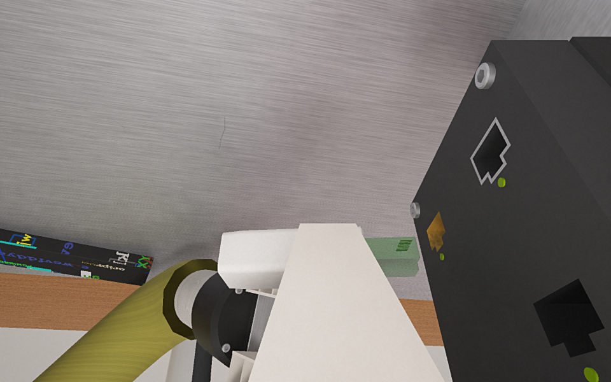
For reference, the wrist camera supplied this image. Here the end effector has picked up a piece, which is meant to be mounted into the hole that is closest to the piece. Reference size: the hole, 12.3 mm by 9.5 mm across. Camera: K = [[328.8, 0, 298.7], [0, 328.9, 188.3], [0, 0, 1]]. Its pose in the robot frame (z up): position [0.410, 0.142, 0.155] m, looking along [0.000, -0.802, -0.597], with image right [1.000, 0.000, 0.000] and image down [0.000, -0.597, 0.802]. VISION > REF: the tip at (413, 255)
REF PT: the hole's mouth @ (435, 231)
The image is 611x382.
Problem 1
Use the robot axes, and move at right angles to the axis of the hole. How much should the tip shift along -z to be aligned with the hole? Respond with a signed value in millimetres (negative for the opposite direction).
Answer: 9.0
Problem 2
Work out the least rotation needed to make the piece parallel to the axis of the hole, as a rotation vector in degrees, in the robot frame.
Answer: [0, 0, -4]
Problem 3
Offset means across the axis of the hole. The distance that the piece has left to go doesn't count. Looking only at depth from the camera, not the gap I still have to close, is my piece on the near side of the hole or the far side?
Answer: It's on the near side.
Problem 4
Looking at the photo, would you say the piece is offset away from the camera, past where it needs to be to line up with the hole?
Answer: No
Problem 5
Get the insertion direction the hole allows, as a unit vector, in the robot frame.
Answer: [1.00, 0.00, 0.00]
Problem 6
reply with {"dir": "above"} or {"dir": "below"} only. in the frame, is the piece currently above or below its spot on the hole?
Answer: {"dir": "below"}
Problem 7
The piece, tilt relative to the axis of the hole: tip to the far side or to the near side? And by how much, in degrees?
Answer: 3° to the near side
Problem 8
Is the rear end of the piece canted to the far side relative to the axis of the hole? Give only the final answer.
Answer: yes
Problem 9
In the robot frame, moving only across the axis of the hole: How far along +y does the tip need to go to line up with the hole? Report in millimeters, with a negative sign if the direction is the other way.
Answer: -1.4
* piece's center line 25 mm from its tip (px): (329, 258)
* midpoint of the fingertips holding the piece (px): (324, 245)
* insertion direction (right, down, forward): [1.00, 0.00, 0.00]
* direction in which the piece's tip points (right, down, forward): [1.00, -0.04, -0.05]
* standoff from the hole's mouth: 9.1 mm
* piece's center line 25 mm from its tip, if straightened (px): (329, 255)
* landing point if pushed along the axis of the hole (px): (444, 255)
